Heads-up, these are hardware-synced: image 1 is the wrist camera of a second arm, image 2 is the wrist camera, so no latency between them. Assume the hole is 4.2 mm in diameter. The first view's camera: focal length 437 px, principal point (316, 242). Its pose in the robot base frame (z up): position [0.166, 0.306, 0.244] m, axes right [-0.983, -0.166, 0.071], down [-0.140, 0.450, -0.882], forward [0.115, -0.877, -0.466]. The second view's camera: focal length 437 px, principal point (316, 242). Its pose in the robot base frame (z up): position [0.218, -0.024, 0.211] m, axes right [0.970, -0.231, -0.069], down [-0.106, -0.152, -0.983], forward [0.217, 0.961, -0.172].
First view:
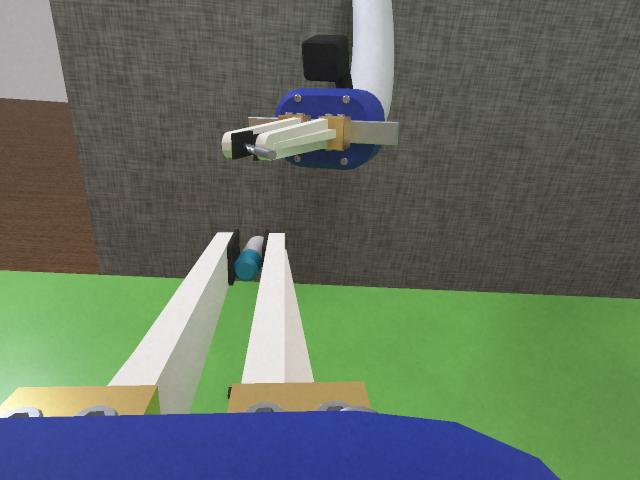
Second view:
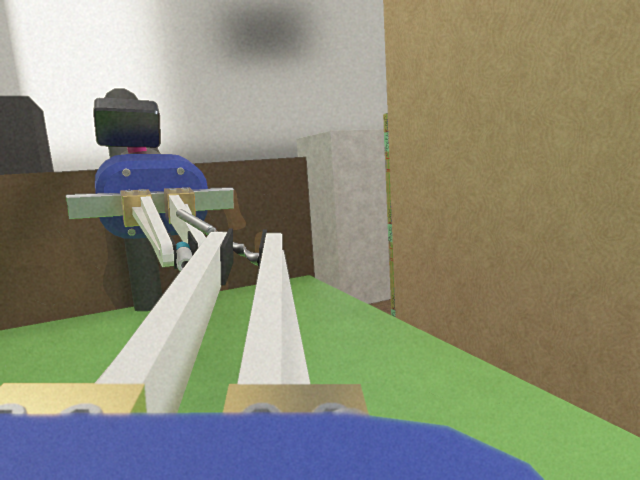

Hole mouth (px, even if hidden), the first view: (258, 246)
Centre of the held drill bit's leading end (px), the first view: (271, 154)
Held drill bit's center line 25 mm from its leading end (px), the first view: (258, 150)
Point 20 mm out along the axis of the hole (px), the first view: (267, 230)
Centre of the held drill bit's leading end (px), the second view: (179, 213)
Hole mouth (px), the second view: (185, 265)
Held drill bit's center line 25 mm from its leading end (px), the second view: (210, 231)
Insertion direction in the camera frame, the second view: [-0.34, -0.32, 0.88]
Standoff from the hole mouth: 17.3 mm
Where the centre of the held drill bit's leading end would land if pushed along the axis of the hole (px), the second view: (177, 202)
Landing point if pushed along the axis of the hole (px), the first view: (264, 160)
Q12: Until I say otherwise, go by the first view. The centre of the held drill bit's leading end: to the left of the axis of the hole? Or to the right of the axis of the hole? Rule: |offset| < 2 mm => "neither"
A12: Right
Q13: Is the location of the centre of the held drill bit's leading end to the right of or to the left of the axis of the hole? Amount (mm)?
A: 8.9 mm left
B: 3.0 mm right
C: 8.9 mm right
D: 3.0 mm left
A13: B
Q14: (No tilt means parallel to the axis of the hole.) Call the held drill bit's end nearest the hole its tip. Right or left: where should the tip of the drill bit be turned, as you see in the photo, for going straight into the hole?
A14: left
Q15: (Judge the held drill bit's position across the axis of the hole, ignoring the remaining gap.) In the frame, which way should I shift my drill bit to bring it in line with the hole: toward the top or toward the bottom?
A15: bottom
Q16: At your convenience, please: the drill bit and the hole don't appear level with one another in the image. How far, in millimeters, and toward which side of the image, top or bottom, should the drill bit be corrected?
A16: Toward the bottom, 29.2 mm
